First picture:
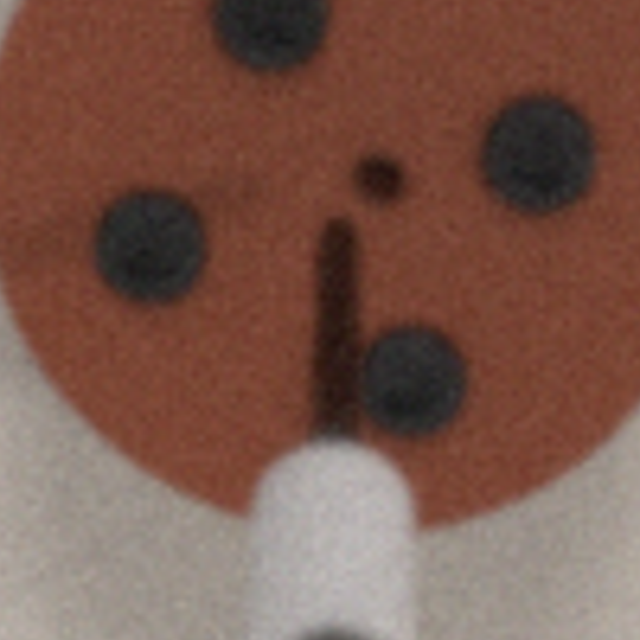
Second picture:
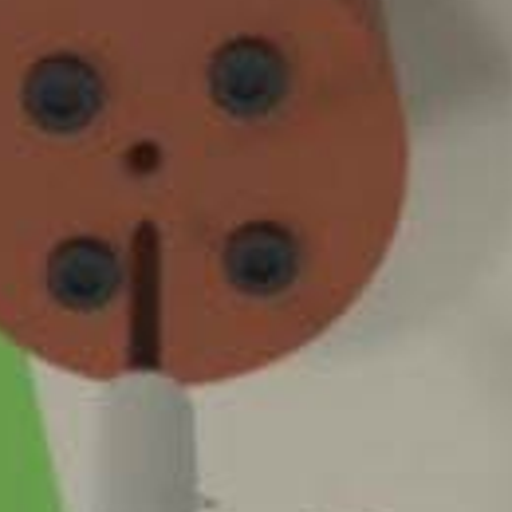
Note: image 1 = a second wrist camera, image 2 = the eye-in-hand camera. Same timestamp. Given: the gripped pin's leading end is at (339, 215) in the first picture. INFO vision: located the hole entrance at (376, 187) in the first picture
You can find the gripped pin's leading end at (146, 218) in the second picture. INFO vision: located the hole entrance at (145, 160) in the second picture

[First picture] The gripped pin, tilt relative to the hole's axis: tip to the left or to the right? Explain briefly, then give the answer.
Tip at (339, 215)
30 mm back along its center line: (332, 511)
If it were straight, that would be at (271, 489)
The difference has a component of 65.2 px to the right
At about 26.05 px/mm, that's 65.2 / 26.05 = 2.5 mm
Its back end leans asin(2.5 / 30) = 5° that way, so its tip points to the left
Final answer: left

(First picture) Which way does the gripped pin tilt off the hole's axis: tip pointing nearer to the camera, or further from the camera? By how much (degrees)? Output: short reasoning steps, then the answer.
Tip at (339, 215)
30 mm back along its center line: (332, 511)
If it were straight, that would be at (271, 489)
The difference has a component of 8.0 px further from the camera
At about 23.87 px/mm, that's 8.0 / 23.87 = 0.3 mm
Its back end leans asin(0.3 / 30) = 1° that way, so its tip points nearer to the camera
Final answer: nearer, 1°

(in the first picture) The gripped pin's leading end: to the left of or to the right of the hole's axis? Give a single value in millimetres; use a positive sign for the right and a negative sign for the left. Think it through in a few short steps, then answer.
Tip at (339, 215), hole at (376, 187)
Gap along the axis ≈ 5.9 mm
Pushed straight in, it lands at (350, 170)
Its miss has a component of 28.4 px to the left
Scale that way ≈ 21.95 px/mm
Offset = 28.4 / 21.95 = 1.3 mm
Final answer: -1.3

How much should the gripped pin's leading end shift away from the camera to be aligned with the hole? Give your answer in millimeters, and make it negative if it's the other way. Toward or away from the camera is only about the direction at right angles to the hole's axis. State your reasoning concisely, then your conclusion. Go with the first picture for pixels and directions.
The first picture: tip at (339, 215), hole at (376, 187)
The second picture: tip at (146, 218), hole at (145, 160)
Let g be the gap along the axis, d the offset away from the first picture's camera, and s the offset to the right in the first picture
s ≈ -1.3 mm
In the first picture it looks 1.6 mm out along the axis: 0.35 g + 0.94 d + 0.01 s = 1.6
In the second picture it looks 3.8 mm out along the axis: 0.43 g - 0.28 d - 0.86 s = 3.8
Solving: g = 5.9 mm, d = -0.5 mm
Final answer: 0.5
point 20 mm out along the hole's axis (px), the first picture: (337, 352)
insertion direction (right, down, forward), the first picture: [0.08, -0.53, 0.85]
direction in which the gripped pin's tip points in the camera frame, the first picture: [0.00, -0.55, 0.83]
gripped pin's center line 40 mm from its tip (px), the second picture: (141, 495)
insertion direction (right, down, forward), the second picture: [-0.02, -0.62, 0.78]
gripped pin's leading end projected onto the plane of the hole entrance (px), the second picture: (145, 179)

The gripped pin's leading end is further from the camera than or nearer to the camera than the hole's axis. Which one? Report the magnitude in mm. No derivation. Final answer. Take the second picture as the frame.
further, 1.4 mm
